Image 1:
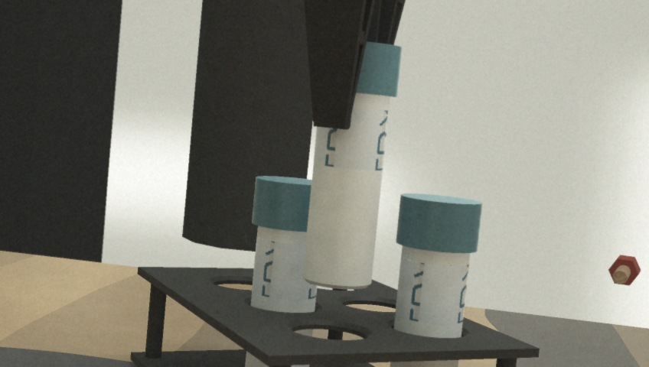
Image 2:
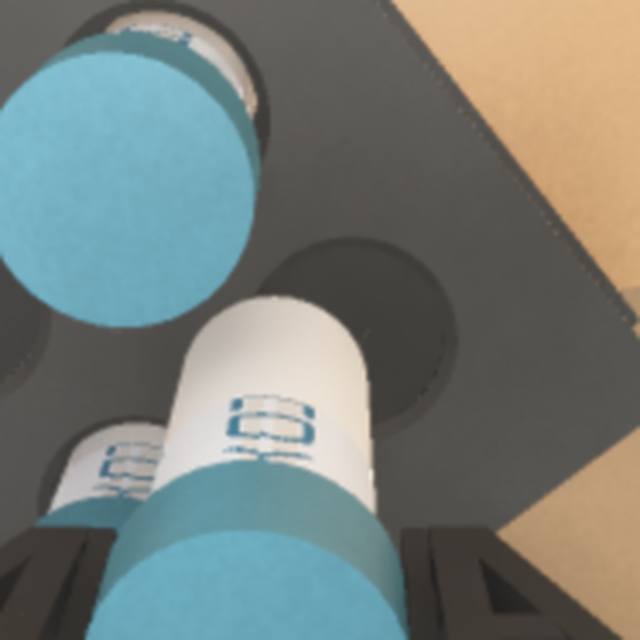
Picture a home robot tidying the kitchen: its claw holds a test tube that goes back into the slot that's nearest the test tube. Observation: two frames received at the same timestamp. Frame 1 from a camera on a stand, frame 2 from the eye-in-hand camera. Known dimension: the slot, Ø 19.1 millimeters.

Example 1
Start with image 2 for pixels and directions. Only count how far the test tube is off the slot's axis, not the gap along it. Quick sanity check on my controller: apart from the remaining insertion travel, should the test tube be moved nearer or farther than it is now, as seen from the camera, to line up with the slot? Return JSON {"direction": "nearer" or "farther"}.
{"direction": "nearer"}

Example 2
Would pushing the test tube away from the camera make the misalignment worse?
Yes
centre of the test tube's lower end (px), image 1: (336, 283)
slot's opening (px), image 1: (329, 329)
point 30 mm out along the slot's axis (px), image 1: (341, 210)
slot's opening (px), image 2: (350, 343)
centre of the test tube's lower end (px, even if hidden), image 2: (275, 384)
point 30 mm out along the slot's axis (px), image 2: (354, 445)
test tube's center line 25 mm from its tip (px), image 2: (266, 478)
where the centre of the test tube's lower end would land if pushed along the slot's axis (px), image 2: (278, 352)
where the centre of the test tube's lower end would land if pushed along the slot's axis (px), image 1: (332, 323)

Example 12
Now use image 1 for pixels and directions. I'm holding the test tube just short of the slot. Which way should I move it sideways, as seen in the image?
Left.

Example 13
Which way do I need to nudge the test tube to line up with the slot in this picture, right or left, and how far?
Left, 0.6 mm

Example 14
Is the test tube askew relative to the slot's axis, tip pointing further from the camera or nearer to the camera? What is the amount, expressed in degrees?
0°
